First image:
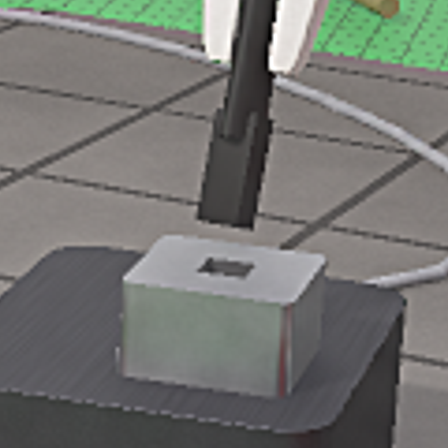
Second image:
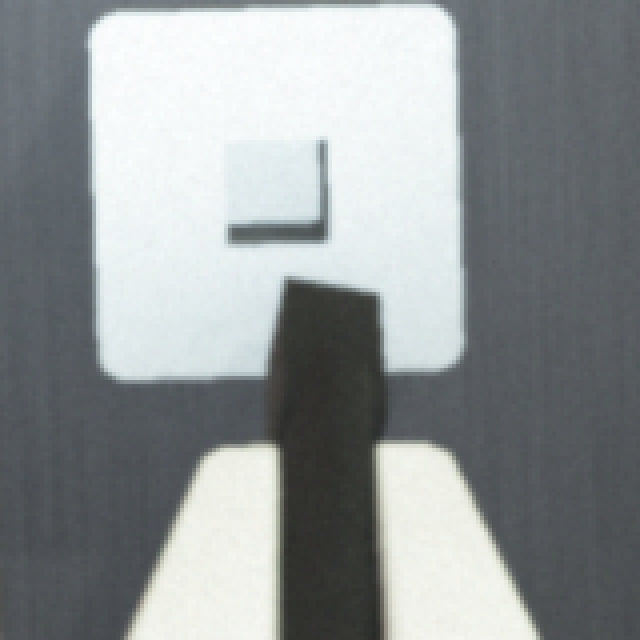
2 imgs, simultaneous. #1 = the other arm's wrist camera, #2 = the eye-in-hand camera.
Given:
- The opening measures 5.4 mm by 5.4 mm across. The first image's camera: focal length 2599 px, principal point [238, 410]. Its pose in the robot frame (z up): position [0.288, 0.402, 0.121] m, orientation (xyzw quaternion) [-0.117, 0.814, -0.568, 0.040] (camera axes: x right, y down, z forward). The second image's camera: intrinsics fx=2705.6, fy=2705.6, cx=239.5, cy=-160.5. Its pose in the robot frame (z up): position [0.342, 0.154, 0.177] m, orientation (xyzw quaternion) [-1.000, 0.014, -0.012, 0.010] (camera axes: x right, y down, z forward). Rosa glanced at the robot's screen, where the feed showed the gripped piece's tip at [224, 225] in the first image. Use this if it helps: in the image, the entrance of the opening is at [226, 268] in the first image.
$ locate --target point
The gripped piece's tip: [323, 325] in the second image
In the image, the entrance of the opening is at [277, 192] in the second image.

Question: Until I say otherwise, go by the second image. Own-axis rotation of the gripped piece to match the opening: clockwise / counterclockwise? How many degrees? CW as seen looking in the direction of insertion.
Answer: counterclockwise, 12°
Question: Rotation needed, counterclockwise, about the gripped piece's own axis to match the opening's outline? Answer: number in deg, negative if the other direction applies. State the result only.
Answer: 12
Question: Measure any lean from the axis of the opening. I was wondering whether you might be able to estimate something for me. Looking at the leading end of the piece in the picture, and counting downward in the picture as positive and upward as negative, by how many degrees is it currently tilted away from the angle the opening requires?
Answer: -18°
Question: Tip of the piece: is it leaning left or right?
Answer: Right.
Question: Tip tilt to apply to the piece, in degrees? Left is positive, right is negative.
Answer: +2°
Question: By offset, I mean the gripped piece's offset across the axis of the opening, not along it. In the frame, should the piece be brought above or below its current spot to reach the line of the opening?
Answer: Above
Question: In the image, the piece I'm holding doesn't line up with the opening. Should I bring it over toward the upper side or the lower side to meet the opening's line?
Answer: upper
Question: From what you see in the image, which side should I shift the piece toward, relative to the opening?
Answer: The left
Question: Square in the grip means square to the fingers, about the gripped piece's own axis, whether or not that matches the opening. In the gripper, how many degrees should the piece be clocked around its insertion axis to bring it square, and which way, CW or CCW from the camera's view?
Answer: 12° CCW
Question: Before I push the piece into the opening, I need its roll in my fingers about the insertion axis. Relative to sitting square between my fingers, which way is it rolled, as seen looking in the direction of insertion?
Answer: Clockwise
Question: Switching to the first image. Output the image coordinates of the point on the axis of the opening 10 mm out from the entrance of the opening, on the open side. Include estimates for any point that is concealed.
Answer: [232, 179]
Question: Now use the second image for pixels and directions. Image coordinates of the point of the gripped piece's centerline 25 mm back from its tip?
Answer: [329, 598]
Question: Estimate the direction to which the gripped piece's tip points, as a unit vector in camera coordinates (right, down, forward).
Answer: [0.02, -0.29, 0.96]
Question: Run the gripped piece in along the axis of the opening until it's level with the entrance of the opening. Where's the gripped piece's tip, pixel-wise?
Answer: [320, 316]
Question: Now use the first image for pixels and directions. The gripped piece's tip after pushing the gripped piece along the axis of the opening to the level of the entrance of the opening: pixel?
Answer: [222, 249]
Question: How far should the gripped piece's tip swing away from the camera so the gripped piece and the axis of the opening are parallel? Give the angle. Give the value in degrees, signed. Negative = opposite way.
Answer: 17
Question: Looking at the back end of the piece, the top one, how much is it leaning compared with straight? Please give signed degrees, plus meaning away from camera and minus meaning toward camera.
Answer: +17°
